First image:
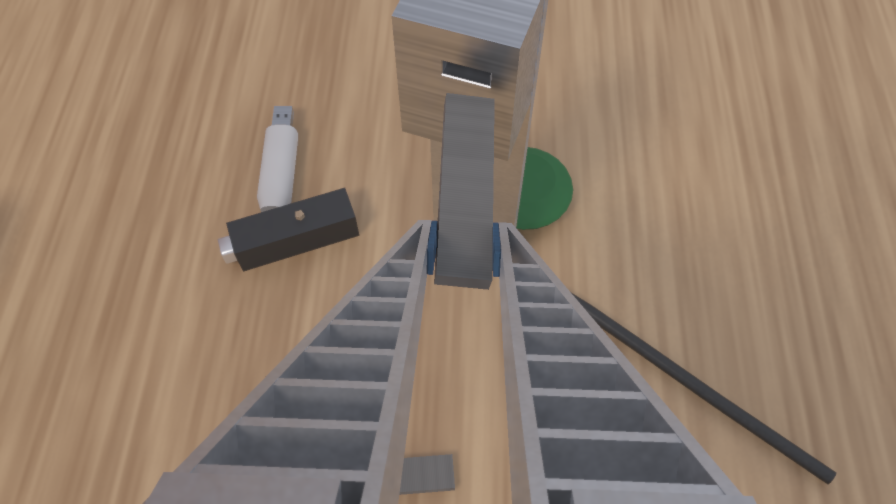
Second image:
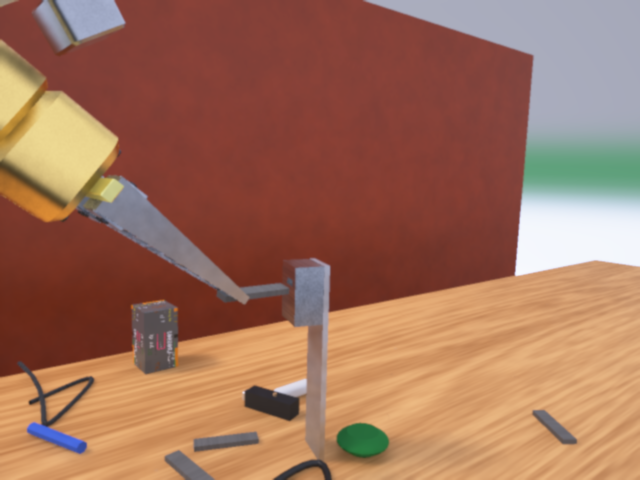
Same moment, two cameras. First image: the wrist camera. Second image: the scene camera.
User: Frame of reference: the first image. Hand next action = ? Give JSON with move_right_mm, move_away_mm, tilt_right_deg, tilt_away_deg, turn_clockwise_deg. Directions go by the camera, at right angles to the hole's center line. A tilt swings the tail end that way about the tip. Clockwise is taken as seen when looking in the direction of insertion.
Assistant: {"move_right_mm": -3.4, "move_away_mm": -3.1, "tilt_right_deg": -16, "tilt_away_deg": 6, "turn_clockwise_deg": -8}
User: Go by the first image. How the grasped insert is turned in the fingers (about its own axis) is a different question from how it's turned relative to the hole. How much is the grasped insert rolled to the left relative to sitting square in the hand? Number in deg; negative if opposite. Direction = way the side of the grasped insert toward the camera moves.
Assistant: -8
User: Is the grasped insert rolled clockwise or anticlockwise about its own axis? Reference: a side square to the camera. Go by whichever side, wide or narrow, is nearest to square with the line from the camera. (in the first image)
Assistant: clockwise
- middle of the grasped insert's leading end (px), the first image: (469, 101)
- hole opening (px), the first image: (465, 74)
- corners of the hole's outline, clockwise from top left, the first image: (441, 61), (490, 73), (489, 87), (442, 74)
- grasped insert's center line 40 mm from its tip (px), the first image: (464, 245)
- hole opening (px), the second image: (289, 282)
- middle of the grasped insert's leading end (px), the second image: (284, 288)
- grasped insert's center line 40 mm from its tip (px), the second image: (233, 294)
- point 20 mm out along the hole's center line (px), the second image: (262, 283)
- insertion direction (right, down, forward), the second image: [0.93, -0.02, 0.36]
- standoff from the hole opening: 0.005 m
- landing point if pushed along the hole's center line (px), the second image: (290, 288)
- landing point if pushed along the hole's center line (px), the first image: (475, 87)
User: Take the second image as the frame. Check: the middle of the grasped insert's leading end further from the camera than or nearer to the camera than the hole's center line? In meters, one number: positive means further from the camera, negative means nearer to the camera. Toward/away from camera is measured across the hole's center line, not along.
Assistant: -0.001
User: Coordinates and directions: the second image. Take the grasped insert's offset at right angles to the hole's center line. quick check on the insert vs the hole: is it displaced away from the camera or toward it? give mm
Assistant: toward the camera, 1 mm
